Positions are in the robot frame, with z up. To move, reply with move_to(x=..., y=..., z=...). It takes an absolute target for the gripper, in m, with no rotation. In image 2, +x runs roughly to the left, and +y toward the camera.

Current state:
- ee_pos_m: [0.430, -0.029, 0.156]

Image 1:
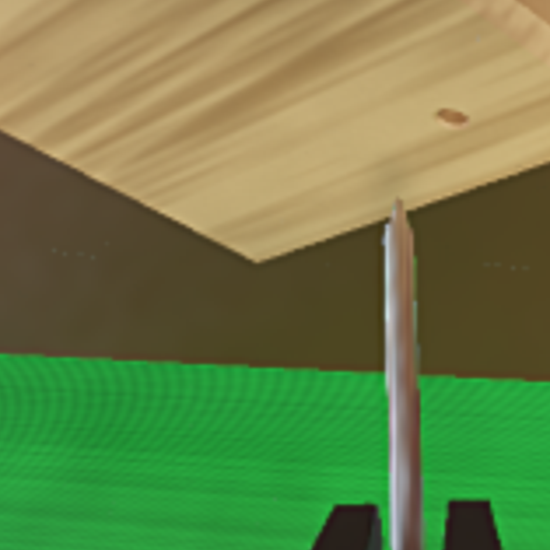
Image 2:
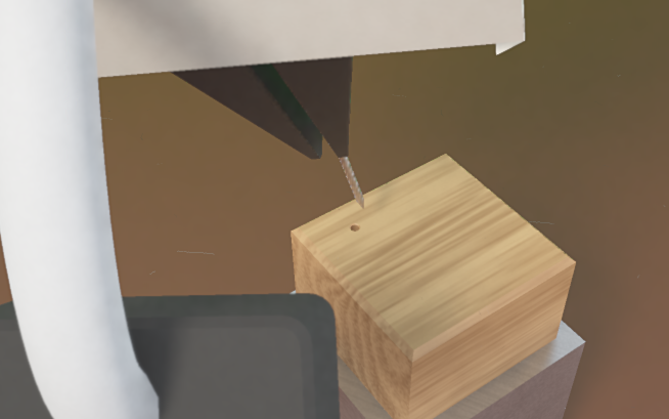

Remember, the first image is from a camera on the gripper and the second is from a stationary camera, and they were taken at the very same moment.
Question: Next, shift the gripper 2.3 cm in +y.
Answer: move_to(x=0.430, y=-0.006, z=0.156)

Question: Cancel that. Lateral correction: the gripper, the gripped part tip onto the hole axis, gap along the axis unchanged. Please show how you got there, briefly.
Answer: Now at [0.430, -0.029, 0.156]
Move by [0.003, -0.001, 0.000]
x: 0.430 + 0.003 = 0.433
y: -0.029 - 0.001 = -0.030
z: 0.156 + 0.000 = 0.156
Final answer: move_to(x=0.433, y=-0.030, z=0.156)
